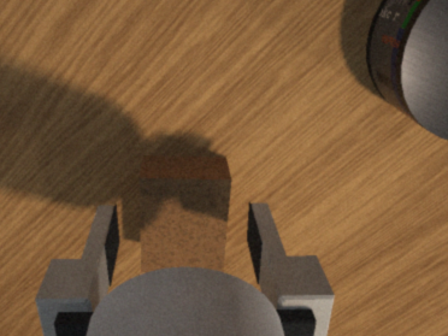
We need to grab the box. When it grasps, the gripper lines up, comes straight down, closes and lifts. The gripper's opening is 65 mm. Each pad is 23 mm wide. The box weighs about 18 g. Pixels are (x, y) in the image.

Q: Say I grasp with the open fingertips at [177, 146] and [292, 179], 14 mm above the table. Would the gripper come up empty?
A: Yes.
